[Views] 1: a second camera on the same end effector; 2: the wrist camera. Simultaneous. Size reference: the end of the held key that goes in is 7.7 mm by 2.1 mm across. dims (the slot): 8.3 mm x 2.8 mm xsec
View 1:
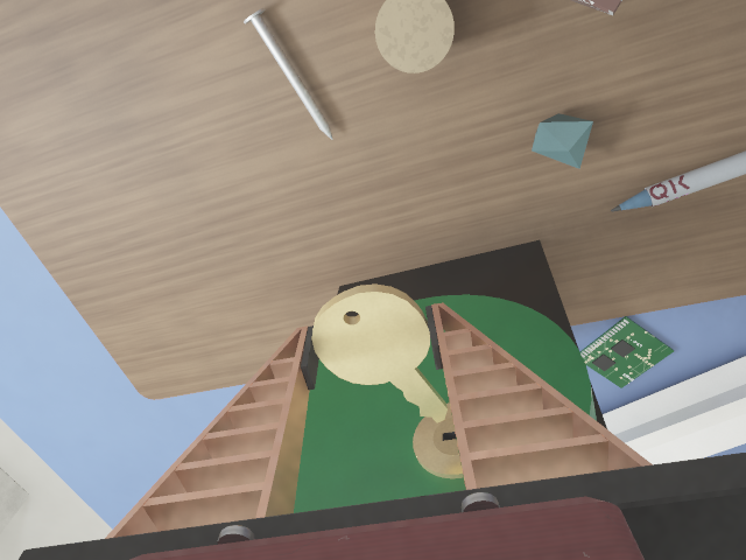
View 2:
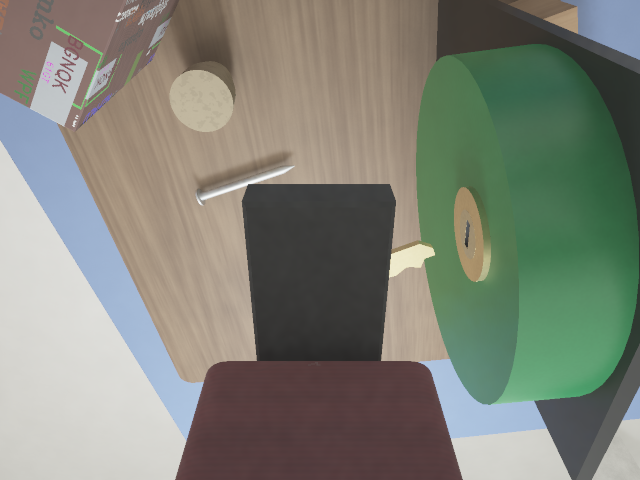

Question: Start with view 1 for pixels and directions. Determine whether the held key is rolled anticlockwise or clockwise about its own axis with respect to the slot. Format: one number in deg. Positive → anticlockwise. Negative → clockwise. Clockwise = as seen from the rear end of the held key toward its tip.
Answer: +7
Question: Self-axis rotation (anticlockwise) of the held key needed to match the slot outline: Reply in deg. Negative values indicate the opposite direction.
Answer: -7
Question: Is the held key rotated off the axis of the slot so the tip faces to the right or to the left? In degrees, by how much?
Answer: 15° right
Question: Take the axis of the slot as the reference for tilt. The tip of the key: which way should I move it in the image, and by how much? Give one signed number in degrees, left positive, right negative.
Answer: 15°
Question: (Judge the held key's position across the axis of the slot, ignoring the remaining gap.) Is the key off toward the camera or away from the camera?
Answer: toward the camera
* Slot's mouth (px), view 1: [456, 435]
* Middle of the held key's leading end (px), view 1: [440, 418]
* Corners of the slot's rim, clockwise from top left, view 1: [442, 433], [470, 429], [471, 437], [442, 441]
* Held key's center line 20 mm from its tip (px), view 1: [401, 373]
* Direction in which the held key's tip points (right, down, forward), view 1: [0.55, 0.71, 0.44]
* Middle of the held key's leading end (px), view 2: [433, 249]
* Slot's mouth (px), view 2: [467, 234]
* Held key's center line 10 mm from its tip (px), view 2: [398, 261]
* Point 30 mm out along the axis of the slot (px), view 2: [357, 246]
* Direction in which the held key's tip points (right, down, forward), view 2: [0.93, -0.34, -0.15]
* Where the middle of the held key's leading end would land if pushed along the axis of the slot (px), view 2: [469, 245]
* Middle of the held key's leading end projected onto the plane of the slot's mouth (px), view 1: [449, 442]
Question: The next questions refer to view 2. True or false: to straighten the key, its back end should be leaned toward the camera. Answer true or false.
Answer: true
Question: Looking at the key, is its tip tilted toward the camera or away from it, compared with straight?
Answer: toward
